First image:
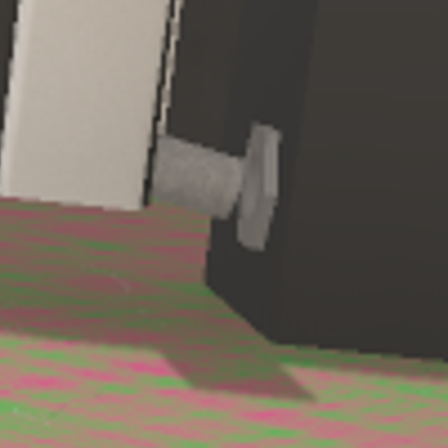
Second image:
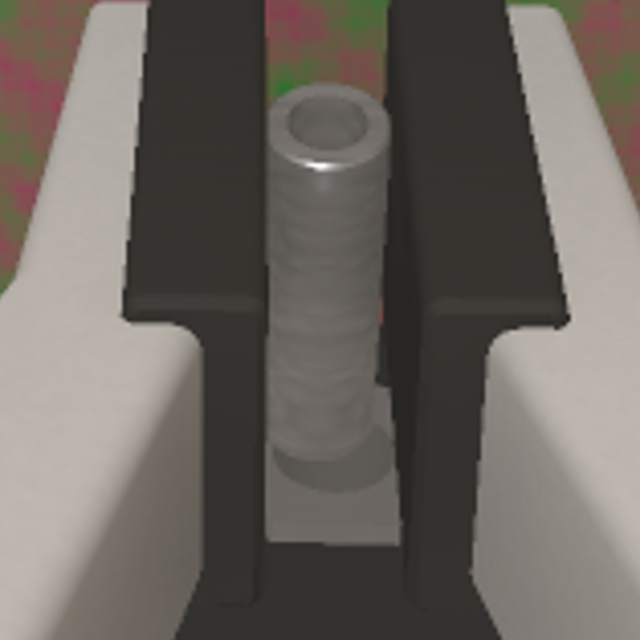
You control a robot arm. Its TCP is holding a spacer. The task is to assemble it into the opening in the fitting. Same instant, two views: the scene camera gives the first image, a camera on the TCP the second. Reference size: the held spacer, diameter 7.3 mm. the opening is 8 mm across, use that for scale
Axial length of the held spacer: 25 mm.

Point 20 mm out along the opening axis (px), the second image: (344, 190)
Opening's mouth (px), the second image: (334, 451)
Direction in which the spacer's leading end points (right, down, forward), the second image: [0.00, 0.78, 0.63]
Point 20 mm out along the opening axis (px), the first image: (82, 167)
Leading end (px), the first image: (233, 189)
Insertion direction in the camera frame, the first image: [0.99, 0.11, 0.04]
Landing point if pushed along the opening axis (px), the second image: (315, 445)

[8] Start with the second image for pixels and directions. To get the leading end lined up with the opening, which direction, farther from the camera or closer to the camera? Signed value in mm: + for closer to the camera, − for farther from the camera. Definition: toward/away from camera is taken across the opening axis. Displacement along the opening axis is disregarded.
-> +0.5
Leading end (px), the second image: (316, 416)
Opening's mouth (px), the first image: (251, 185)
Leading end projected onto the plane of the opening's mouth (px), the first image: (252, 191)

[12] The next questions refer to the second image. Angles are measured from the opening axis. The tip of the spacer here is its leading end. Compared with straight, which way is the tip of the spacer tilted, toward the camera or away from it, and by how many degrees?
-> Away from the camera, 11°

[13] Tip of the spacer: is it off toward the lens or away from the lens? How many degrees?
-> Away from the lens, 11°
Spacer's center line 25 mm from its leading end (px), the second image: (327, 128)
